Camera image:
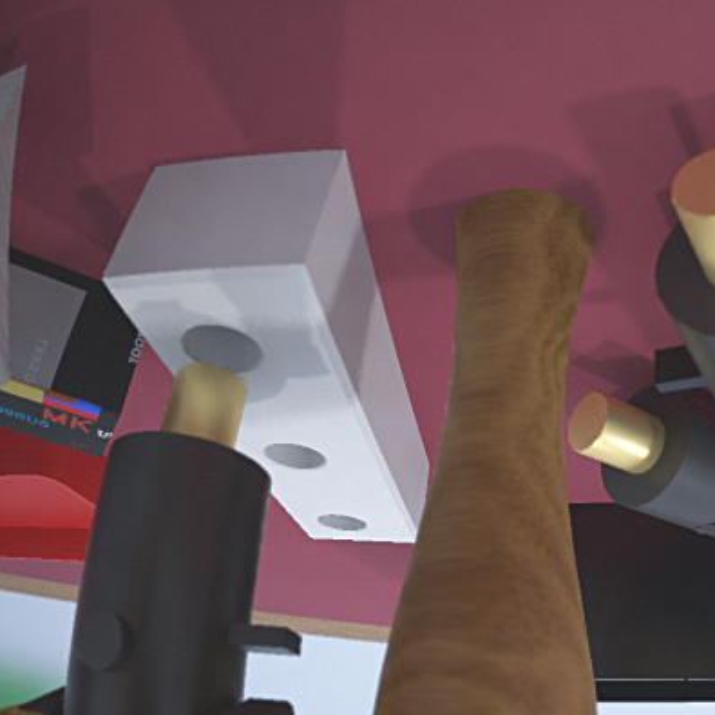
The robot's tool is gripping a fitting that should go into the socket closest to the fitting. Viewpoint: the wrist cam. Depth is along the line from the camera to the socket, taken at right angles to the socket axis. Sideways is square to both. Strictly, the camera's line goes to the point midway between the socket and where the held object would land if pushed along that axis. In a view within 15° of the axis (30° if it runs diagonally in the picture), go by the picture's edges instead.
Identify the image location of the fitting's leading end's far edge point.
(208, 397)
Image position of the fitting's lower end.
(212, 382)
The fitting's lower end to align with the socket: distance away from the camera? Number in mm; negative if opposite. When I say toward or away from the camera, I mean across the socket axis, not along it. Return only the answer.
-6.7
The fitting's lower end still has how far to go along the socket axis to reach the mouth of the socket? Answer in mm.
3.3 mm
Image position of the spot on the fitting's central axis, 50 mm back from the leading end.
(158, 655)
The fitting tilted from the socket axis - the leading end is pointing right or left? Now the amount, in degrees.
0.0°
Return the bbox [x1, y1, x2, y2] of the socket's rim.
[183, 326, 261, 371]
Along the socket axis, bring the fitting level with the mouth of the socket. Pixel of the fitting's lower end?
(216, 366)
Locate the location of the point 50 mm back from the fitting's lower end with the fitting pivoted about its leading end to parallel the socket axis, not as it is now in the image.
(158, 655)
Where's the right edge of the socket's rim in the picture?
(260, 360)
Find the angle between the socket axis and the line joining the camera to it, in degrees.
61.0°
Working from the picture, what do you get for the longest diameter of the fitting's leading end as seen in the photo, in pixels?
71 px
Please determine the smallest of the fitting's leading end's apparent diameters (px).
34 px
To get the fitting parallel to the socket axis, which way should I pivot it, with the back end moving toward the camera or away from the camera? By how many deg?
0.0°
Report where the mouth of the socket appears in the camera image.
(221, 349)
